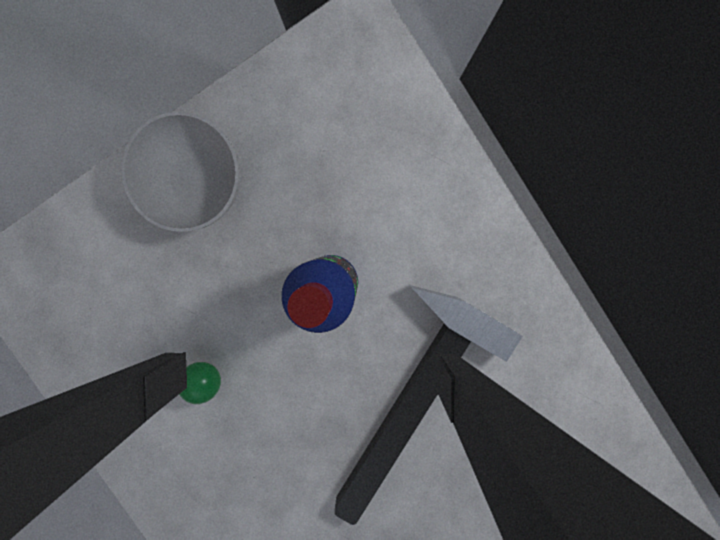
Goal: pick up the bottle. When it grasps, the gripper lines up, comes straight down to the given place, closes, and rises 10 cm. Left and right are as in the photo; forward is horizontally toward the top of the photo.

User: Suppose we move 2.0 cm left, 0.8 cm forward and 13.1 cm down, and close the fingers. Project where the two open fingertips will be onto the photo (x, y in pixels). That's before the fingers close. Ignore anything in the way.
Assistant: (242, 298) and (377, 299)

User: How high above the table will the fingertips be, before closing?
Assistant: 13.9 cm

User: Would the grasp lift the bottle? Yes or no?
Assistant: Yes
